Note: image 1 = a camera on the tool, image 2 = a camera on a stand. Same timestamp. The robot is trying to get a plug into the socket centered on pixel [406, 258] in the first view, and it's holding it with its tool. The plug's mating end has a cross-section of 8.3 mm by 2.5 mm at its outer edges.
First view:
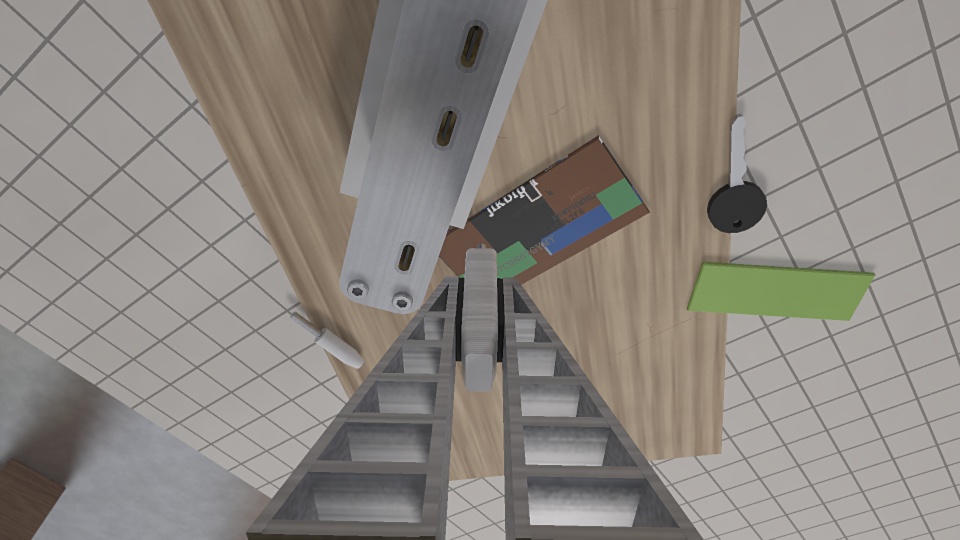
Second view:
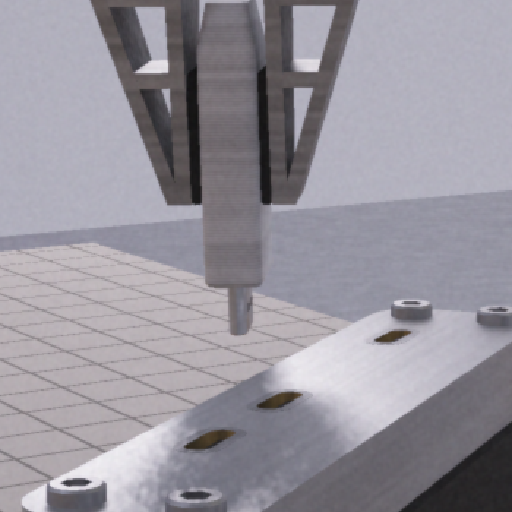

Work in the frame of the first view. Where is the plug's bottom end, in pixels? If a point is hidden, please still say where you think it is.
(481, 256)
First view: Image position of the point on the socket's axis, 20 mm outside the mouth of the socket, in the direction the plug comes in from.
(395, 306)
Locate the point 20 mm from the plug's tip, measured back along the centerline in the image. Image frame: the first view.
(480, 303)
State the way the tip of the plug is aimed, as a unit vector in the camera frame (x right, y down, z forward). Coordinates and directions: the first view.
[0.01, -0.56, 0.83]
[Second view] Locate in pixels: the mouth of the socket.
(392, 336)
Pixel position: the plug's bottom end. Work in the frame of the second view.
(241, 328)
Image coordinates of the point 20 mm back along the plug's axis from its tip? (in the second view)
(236, 178)
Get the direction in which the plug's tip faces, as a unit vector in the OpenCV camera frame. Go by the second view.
[0.01, 0.98, 0.21]
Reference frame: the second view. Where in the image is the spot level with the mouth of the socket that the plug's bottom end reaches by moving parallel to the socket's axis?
(241, 337)
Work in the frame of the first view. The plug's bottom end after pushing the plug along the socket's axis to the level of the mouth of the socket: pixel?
(481, 253)
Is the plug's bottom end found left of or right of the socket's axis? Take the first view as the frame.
right
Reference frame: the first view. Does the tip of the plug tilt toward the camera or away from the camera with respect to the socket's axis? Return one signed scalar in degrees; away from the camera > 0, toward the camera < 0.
+2
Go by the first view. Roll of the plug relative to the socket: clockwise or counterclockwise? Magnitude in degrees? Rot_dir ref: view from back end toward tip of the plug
17° counterclockwise
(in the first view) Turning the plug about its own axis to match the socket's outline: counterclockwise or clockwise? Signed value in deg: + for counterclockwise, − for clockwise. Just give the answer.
-17
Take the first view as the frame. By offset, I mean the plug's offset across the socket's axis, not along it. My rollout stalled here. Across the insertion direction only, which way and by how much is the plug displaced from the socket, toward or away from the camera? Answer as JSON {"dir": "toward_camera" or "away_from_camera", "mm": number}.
{"dir": "toward_camera", "mm": 5}
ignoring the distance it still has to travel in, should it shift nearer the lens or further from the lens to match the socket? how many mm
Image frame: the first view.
further from the lens, 5 mm
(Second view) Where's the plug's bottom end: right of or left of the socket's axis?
left
